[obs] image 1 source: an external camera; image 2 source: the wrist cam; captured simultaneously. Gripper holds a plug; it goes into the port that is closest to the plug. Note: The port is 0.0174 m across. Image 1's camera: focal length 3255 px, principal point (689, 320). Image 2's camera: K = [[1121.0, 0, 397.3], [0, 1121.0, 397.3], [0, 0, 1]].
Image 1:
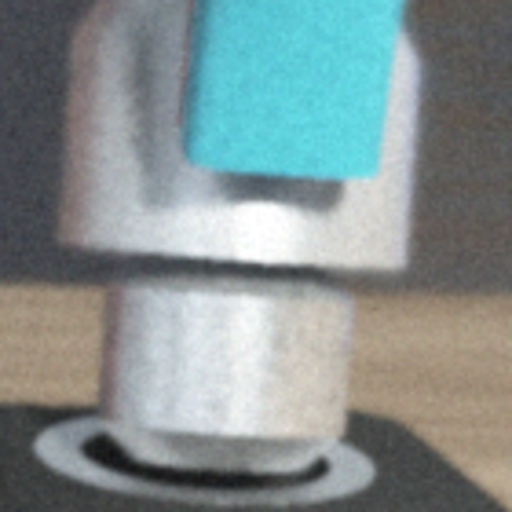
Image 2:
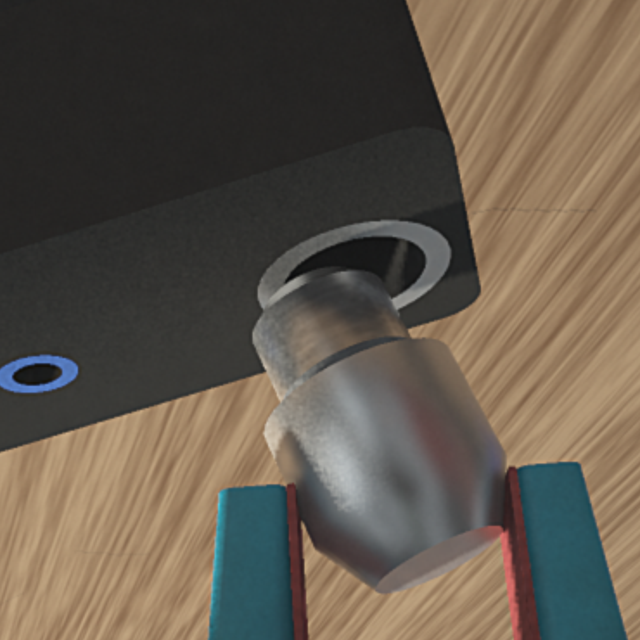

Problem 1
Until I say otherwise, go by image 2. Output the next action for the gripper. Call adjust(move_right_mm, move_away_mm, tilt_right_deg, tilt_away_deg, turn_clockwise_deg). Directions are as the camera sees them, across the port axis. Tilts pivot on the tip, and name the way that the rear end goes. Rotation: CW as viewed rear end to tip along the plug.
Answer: adjust(5.7, 0.3, -11, -1, 0)
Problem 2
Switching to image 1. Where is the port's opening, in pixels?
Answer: (206, 457)
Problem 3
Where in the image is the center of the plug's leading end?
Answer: (218, 462)
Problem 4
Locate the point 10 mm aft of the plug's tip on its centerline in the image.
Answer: (228, 315)
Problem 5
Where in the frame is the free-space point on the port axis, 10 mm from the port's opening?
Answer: (218, 317)
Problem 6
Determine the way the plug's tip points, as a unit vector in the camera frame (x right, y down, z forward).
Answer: [-0.07, 1.00, 0.02]
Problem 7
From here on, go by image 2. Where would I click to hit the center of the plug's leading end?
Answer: (310, 297)
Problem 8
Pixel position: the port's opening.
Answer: (355, 277)
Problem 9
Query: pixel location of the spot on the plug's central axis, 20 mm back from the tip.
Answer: (381, 441)
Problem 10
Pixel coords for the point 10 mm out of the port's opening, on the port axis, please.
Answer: (375, 351)
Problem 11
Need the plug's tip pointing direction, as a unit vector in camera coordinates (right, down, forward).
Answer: [-0.42, -0.84, 0.35]
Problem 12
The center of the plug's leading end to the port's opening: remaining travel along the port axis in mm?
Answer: 1 mm
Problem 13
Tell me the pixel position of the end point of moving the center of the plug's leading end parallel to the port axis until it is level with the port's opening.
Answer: (308, 288)
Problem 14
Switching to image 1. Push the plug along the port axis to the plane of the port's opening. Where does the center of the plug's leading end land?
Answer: (216, 479)
